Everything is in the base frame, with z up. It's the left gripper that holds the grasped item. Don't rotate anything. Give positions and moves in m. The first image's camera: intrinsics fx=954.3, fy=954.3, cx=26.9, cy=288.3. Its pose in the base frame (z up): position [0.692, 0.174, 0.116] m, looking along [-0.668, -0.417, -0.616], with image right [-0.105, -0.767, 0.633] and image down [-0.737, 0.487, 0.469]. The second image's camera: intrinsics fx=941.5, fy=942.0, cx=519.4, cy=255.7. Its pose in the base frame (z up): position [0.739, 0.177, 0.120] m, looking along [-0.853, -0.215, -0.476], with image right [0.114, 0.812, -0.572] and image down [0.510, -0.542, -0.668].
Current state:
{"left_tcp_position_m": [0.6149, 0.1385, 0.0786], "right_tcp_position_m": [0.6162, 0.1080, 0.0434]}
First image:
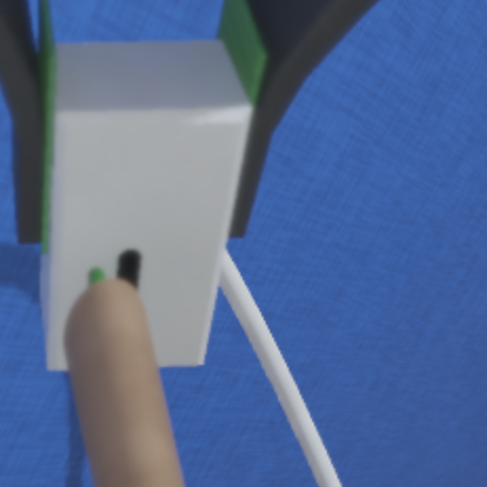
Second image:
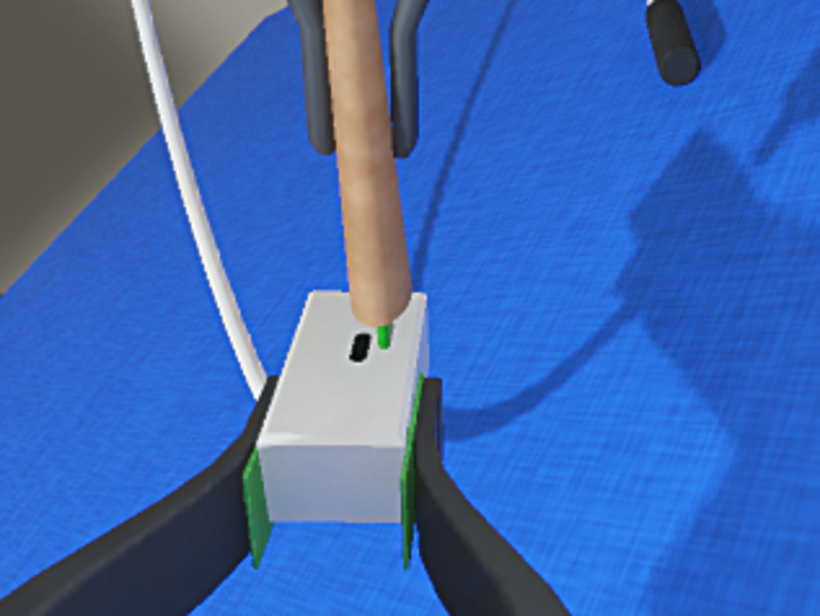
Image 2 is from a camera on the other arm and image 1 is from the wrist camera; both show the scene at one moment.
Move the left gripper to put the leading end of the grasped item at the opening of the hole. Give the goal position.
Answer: [0.6150, 0.1342, 0.0797]
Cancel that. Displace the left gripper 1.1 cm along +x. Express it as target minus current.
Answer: [0.0110, 0.0000, 0.0000]
